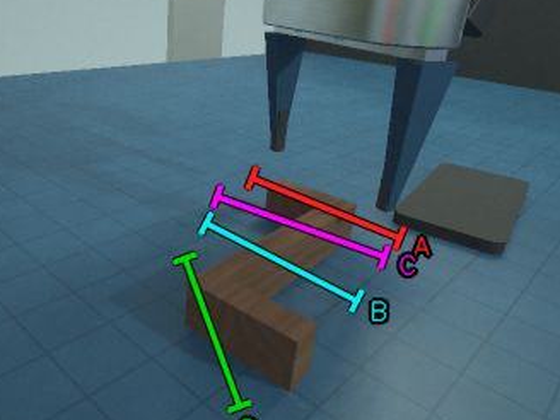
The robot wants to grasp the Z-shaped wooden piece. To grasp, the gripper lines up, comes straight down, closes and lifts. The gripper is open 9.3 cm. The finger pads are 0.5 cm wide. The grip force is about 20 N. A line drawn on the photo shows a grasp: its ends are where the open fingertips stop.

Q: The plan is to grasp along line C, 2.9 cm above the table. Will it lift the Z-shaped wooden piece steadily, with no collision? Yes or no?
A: No
